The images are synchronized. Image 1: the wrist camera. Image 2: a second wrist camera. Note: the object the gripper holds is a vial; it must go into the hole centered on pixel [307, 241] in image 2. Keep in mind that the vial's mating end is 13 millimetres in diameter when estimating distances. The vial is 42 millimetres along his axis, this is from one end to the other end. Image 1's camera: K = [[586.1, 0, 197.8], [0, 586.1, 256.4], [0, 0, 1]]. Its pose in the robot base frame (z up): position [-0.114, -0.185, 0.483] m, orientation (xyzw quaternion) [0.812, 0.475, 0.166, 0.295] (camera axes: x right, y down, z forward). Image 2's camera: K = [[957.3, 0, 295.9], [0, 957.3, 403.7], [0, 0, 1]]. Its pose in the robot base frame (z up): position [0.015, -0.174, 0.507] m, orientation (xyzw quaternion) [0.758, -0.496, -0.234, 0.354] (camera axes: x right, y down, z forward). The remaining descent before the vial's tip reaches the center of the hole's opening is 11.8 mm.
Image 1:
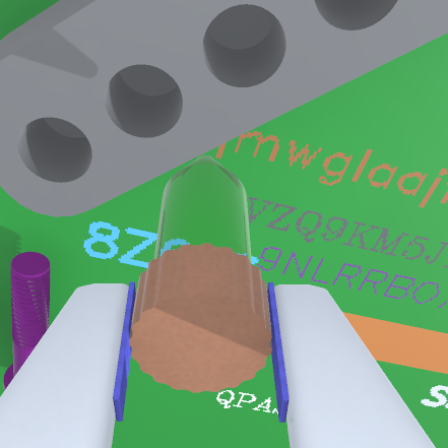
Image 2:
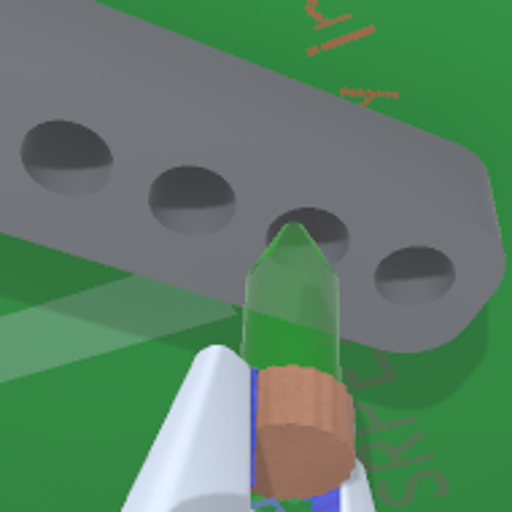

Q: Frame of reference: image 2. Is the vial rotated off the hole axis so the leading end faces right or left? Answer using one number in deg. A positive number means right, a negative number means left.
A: 1
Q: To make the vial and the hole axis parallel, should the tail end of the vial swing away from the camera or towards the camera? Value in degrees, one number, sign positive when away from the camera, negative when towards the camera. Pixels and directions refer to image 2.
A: -1
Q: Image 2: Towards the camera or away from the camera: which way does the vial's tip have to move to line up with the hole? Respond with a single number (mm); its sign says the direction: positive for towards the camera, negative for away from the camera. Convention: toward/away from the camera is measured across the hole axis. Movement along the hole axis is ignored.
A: -12.3
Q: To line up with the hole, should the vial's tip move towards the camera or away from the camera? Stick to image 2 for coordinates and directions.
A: Away
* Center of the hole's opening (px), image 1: (143, 102)
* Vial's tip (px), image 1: (205, 163)
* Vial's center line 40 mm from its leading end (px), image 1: (200, 333)
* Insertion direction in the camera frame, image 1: [0.01, -0.64, 0.77]
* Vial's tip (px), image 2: (293, 230)
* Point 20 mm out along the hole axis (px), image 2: (308, 328)
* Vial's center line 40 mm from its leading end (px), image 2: (288, 450)
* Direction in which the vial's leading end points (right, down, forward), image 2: [0.01, -0.78, 0.62]
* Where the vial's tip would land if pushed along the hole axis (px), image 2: (294, 180)
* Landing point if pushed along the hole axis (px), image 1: (205, 131)
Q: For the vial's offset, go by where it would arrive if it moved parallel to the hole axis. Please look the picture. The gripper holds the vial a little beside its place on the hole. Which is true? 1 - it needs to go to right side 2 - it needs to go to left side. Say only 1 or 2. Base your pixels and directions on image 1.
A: 2
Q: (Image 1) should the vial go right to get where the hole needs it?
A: no
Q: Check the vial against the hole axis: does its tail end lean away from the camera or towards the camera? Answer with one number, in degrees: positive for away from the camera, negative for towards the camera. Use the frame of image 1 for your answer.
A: -1
